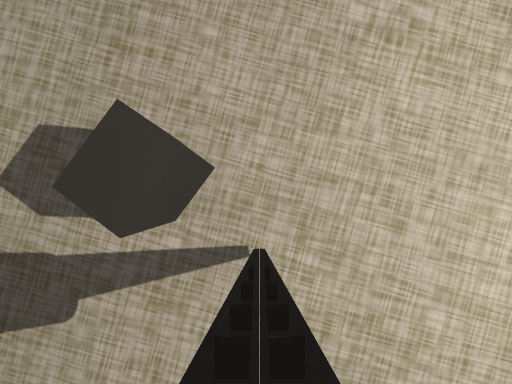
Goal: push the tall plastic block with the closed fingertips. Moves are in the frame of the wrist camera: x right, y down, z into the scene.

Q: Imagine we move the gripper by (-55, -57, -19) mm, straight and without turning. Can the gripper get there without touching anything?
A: No
